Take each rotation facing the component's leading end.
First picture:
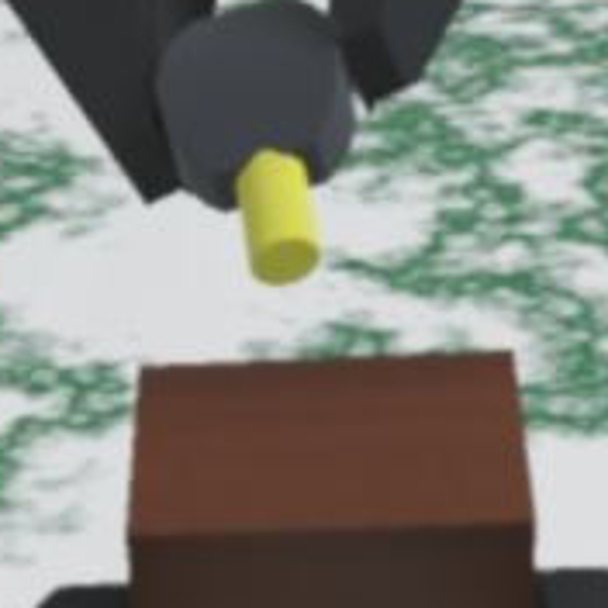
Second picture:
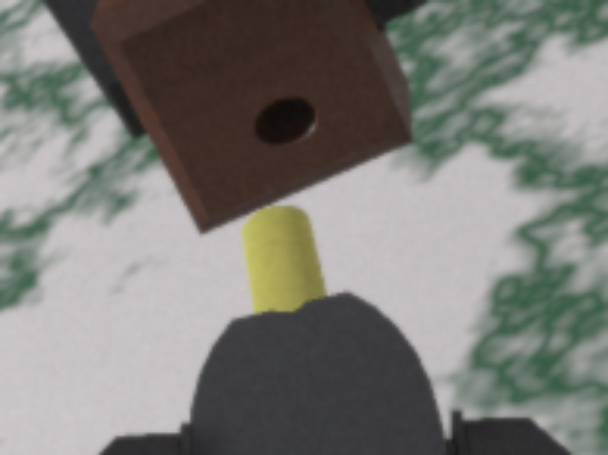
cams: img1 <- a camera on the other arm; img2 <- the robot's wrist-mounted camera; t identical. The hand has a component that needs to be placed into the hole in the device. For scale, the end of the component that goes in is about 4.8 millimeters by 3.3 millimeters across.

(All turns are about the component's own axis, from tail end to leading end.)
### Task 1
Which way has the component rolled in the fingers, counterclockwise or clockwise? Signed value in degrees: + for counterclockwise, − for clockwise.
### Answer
-10
